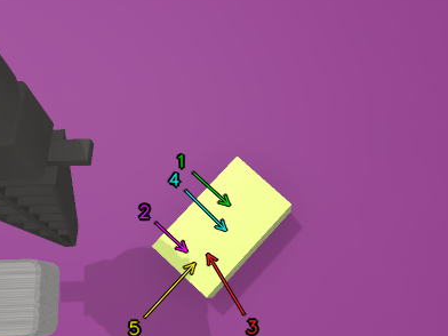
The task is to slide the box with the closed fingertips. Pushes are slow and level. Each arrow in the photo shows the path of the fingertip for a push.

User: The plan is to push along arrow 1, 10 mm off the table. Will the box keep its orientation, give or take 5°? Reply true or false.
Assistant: false
